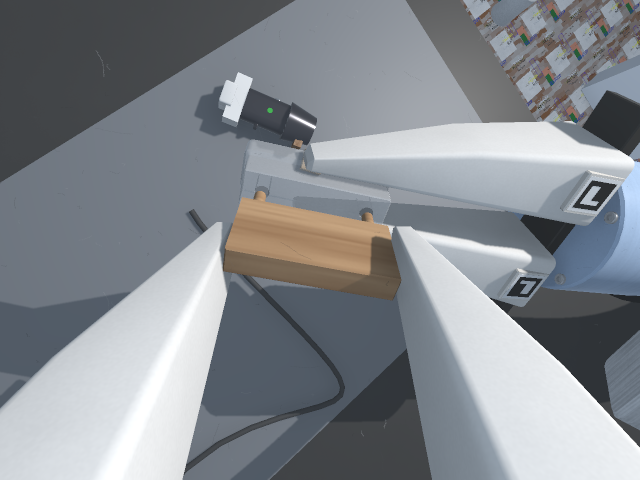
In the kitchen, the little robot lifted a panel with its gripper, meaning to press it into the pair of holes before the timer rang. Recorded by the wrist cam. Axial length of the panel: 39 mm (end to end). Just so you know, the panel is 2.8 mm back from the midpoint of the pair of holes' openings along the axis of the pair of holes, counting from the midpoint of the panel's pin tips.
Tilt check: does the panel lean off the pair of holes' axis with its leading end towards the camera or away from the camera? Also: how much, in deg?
away, 3 degrees

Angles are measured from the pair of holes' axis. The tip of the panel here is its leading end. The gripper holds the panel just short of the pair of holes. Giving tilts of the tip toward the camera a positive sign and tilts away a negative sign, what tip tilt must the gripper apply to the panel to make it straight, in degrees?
+3°

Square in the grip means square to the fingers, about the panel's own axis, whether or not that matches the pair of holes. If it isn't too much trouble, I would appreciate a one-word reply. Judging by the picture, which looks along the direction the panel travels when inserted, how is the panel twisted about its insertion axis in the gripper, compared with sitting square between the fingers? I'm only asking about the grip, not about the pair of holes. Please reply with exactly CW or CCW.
CW

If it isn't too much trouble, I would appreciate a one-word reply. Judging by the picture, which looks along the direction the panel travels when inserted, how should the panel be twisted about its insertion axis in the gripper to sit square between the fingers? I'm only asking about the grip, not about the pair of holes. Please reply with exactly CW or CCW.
CCW

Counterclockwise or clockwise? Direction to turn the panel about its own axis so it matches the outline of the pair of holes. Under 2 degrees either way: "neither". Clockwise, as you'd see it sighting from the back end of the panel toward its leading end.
neither

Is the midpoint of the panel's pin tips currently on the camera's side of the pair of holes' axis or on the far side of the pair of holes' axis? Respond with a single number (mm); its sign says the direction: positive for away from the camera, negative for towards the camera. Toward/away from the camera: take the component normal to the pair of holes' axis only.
-0.5

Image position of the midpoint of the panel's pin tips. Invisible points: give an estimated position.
[314, 206]

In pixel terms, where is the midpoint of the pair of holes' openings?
[315, 203]

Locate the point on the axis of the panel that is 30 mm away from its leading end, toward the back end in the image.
[313, 256]

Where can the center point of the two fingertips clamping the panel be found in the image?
[313, 238]

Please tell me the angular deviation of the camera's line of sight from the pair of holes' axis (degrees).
32 degrees

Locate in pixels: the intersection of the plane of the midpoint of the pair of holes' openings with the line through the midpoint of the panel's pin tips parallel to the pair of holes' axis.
[314, 202]
